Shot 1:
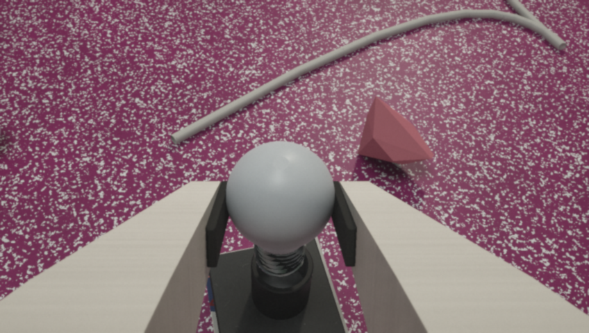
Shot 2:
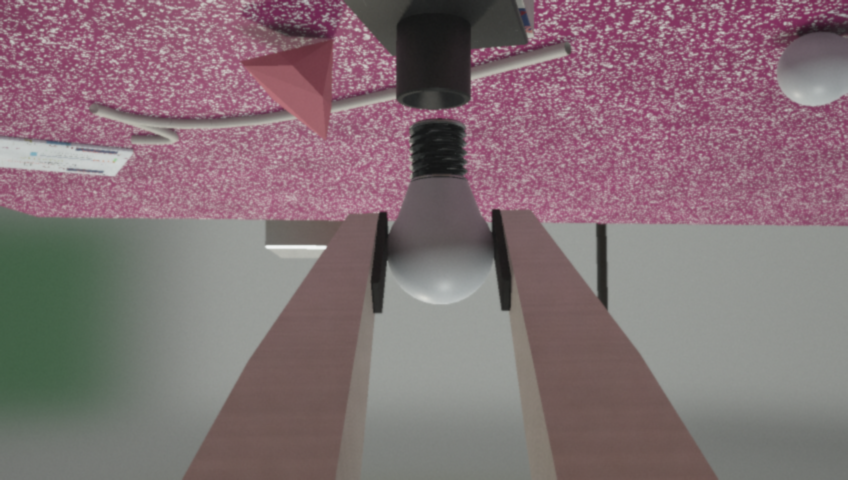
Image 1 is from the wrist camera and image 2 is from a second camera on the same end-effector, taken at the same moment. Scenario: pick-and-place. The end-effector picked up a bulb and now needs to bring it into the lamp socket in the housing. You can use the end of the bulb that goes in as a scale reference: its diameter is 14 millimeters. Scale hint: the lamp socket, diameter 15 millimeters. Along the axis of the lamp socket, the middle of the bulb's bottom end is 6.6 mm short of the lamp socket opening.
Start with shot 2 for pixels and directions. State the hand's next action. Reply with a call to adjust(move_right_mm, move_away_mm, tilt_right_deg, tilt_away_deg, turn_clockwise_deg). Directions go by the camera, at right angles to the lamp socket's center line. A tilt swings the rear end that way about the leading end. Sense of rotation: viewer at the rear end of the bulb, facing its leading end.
adjust(-0.9, 0.9, -1, 3, 0)
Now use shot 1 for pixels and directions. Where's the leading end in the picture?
(279, 255)
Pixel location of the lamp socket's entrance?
(282, 264)
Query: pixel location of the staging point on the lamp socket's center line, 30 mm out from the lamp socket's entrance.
(286, 202)
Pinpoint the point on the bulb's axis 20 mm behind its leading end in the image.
(280, 217)
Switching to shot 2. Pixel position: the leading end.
(437, 126)
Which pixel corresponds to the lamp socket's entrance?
(433, 100)
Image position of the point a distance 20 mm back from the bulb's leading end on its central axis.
(439, 209)
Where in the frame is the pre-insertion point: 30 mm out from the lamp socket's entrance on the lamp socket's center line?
(433, 225)
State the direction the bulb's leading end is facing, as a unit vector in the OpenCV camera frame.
[-0.02, -0.99, 0.14]
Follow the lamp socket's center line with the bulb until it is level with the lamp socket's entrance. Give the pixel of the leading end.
(437, 99)
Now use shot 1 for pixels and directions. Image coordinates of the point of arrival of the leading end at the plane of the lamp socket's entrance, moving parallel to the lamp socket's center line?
(279, 266)
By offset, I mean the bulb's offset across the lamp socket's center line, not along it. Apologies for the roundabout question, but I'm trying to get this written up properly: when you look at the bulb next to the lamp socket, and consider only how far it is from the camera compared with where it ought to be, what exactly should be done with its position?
Move it farther from the camera
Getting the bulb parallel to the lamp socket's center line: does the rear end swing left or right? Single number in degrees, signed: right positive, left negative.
+1.1
